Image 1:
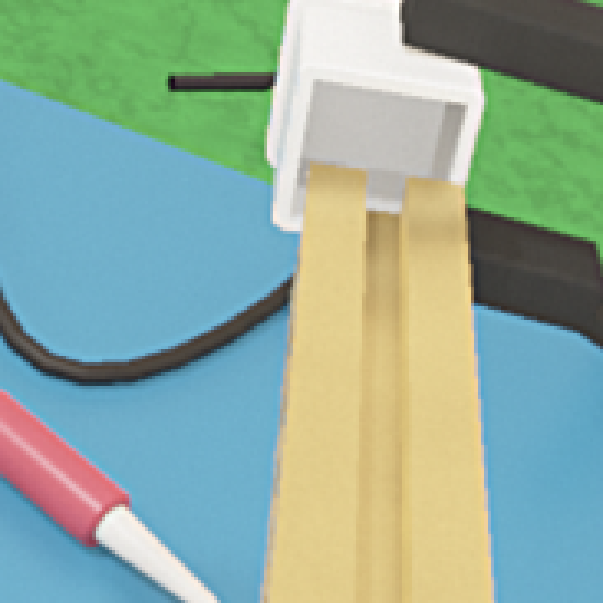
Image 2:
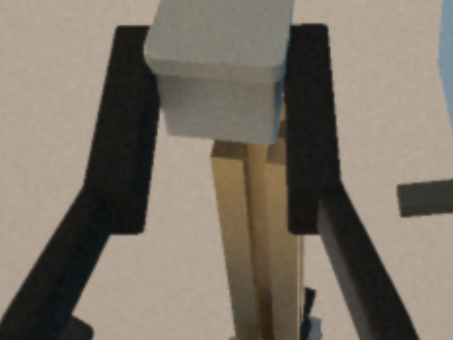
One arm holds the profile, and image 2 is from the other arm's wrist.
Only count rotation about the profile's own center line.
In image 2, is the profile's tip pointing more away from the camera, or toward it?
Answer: Toward

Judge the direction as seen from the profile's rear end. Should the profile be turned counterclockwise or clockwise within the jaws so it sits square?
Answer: Counterclockwise

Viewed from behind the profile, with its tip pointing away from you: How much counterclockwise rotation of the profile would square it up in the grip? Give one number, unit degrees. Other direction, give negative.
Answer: 9

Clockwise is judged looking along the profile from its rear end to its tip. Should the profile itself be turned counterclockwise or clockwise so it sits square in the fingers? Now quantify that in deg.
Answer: 9° counterclockwise

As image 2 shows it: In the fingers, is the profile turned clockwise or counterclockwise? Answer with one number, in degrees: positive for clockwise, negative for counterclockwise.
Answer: -9
